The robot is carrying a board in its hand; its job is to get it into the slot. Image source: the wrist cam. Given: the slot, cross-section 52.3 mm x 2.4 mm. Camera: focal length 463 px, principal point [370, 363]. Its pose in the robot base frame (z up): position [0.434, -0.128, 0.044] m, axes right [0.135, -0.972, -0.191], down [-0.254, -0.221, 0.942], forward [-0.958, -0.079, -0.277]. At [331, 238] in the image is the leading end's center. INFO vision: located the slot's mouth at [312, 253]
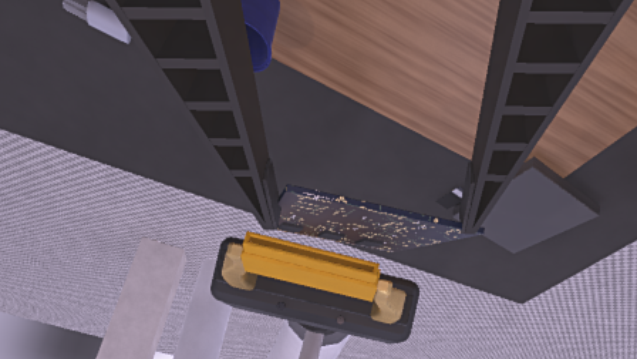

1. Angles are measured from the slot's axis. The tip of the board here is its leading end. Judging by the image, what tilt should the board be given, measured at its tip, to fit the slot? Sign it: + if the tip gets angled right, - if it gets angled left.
11°
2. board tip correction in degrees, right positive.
11
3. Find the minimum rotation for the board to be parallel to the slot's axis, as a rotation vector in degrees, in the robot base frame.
[0, 21, 15]
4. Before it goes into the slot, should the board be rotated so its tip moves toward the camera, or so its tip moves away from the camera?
It should be rotated so its tip moves toward the camera.
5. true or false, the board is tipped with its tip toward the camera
false
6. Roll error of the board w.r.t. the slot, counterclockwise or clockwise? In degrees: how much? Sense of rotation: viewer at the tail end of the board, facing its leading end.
counterclockwise, 8°
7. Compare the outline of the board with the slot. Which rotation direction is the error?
Counterclockwise
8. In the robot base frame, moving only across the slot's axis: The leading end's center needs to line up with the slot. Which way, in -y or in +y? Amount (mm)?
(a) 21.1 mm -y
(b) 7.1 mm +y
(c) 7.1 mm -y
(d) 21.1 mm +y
b
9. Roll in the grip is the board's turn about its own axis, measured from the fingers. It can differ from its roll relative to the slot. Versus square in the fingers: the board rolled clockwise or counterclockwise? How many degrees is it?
clockwise, 7°
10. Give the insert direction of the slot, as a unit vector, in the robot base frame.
[-1.00, 0.00, 0.00]
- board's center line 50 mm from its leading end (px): [369, 221]
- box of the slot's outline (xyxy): [248, 235, 374, 271]
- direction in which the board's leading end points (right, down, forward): [-0.30, -0.16, 0.94]
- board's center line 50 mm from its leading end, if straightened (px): [340, 146]
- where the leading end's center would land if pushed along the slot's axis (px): [329, 257]
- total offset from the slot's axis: 7.1 mm
